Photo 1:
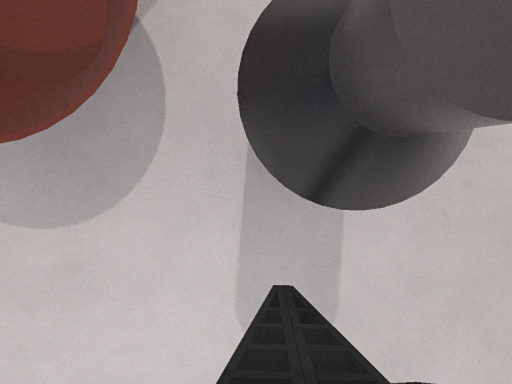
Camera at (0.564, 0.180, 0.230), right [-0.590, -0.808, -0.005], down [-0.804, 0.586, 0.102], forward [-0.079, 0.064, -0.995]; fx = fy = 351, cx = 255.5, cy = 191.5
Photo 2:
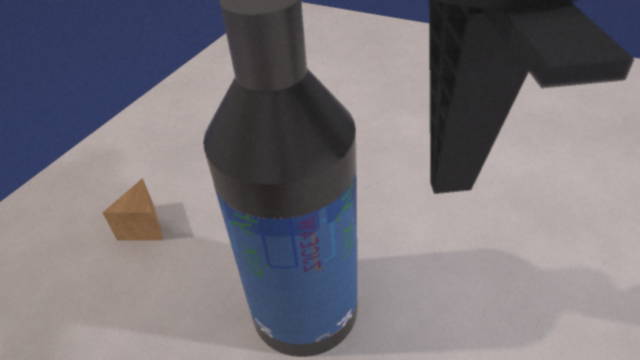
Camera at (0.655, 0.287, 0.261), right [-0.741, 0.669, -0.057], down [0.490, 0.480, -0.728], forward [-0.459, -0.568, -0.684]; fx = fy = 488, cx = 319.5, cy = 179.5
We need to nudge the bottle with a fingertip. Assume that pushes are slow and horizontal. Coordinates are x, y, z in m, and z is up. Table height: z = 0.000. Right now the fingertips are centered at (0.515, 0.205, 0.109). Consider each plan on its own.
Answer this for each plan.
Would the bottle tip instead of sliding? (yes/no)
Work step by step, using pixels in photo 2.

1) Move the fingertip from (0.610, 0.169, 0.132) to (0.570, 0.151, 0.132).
Center of mass: (292, 220)
Path: (213, 221) to (270, 148)
The push is 0.132 m up, and the edge of the base is 0.032 m past the center of mass.
Tipping takes table friction over about 0.2, and most tables have more.
Answer: yes

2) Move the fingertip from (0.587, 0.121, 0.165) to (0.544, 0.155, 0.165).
Center of mass: (292, 220)
Path: (177, 69) to (317, 58)
The push is 0.165 m up, and the edge of the base is 0.032 m past the center of mass.
Tipping takes table friction over about 0.2, and most tables have more.
Answer: yes
